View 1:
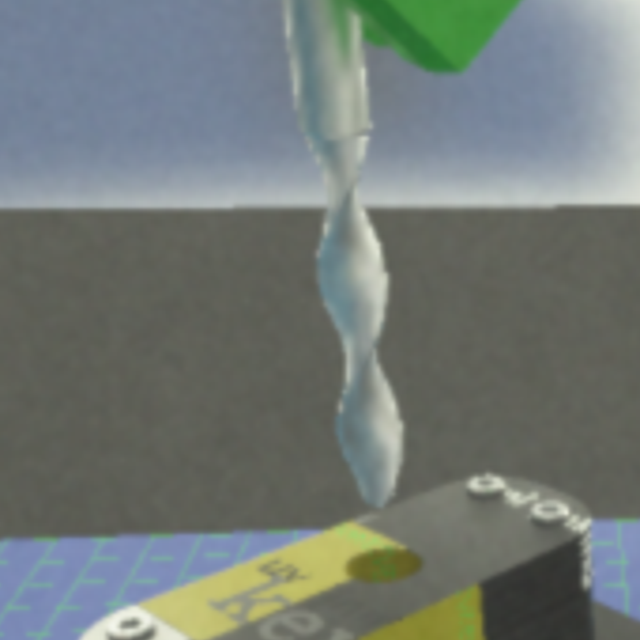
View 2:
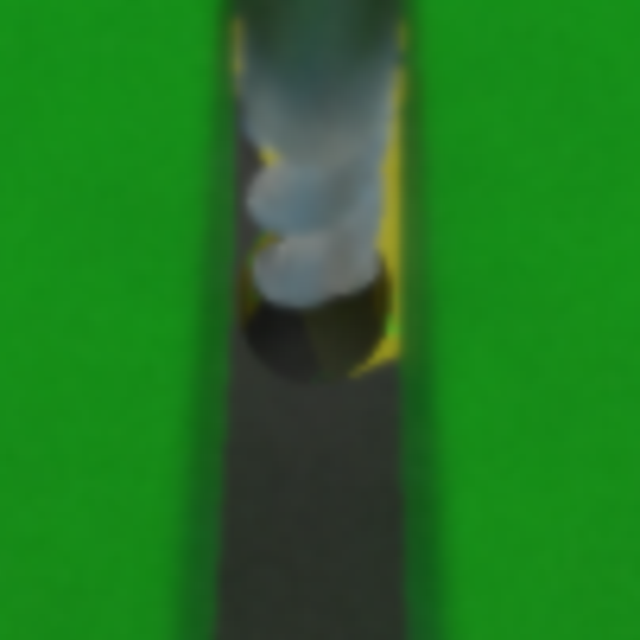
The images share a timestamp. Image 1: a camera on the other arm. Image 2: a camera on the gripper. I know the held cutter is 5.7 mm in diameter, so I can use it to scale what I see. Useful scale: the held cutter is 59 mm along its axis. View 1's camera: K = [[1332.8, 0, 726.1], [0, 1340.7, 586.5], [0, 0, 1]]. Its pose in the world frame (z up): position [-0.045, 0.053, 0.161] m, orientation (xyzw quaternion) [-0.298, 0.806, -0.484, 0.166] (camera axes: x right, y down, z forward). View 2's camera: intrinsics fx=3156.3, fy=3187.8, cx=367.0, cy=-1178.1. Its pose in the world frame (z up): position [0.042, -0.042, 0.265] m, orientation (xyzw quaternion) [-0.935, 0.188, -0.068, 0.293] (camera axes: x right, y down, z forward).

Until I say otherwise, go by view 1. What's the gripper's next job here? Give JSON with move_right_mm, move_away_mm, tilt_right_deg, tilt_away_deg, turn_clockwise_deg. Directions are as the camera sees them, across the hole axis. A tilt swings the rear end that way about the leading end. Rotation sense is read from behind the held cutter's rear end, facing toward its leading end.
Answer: {"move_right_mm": 0.0, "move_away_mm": 0.0, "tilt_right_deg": 0, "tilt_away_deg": 0, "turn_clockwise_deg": 0}
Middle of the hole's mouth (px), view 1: [384, 565]
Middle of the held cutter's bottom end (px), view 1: [376, 495]
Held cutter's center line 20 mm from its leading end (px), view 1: [352, 286]
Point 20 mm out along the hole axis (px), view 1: [362, 368]
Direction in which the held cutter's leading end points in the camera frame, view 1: [-0.02, 0.88, 0.48]
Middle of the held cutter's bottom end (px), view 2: [315, 266]
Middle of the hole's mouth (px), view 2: [314, 298]
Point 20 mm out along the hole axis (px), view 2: [316, 206]
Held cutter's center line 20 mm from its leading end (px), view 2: [316, 166]
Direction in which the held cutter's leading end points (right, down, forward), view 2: [-0.02, 0.57, 0.82]
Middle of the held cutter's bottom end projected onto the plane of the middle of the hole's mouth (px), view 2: [314, 298]
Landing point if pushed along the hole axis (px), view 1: [384, 565]
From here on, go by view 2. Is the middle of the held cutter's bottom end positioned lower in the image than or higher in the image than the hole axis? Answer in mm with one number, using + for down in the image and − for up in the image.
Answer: 0
